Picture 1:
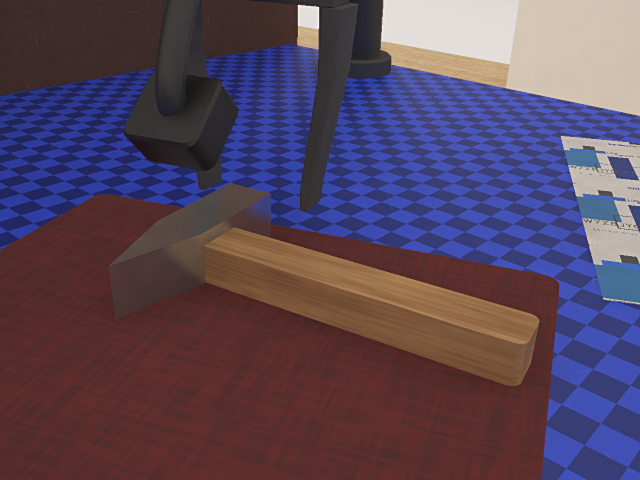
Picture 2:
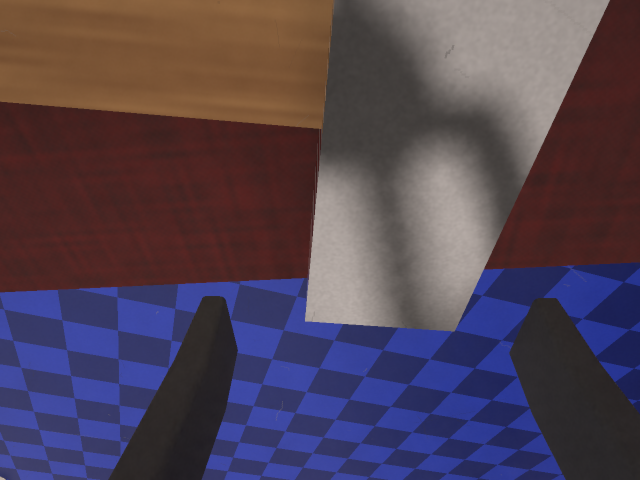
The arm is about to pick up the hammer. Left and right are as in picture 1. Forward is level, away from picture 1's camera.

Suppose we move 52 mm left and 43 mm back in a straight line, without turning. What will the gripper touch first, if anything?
The hammer
